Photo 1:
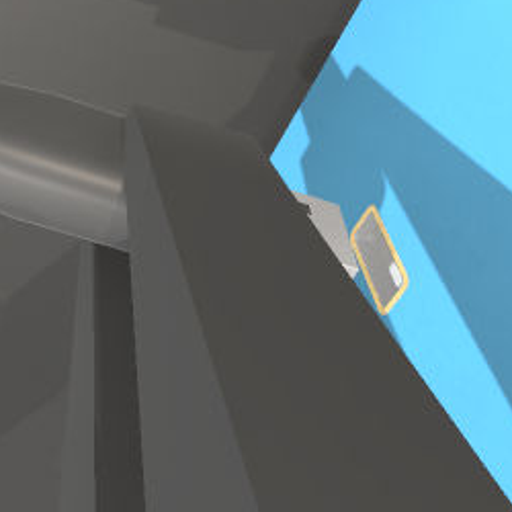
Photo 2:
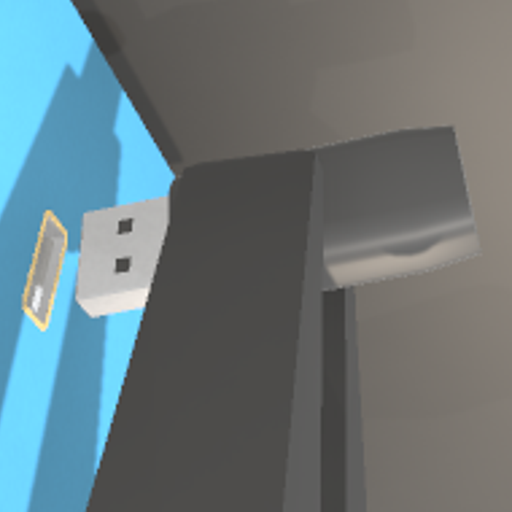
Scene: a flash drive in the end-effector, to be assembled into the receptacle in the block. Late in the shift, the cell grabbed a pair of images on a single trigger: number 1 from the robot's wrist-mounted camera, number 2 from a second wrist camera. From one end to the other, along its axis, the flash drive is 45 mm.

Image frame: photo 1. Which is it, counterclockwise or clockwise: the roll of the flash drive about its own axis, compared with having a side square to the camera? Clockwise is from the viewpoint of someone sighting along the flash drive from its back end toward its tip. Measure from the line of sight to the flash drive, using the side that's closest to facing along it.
clockwise

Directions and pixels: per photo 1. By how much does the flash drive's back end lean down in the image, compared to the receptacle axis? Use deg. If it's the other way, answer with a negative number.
-4

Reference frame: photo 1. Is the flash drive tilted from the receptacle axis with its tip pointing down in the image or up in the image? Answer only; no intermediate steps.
down

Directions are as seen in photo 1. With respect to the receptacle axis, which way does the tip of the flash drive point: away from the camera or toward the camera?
toward

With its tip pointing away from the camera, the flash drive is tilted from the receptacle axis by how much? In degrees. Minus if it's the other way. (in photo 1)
-5
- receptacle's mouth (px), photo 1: x=377, y=257
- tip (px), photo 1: x=340, y=248
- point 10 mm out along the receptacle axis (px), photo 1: x=306, y=240
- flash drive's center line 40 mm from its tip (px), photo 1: x=24, y=150
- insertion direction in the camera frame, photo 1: [0.93, 0.26, 0.25]
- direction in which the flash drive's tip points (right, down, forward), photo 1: [0.94, 0.31, 0.17]
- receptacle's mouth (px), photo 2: x=46, y=269
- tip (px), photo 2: x=86, y=264
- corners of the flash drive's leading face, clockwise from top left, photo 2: x=82, y=212, x=97, y=232, x=90, y=318, x=73, y=300
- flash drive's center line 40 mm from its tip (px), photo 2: x=420, y=197
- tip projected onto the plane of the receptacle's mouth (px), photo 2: x=46, y=268
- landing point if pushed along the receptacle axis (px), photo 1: x=377, y=257

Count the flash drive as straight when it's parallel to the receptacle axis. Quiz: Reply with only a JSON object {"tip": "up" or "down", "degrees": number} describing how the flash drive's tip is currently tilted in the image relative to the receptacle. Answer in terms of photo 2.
{"tip": "down", "degrees": 5}

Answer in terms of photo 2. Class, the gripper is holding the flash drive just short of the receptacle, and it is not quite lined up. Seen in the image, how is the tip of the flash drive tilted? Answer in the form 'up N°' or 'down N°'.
down 5°
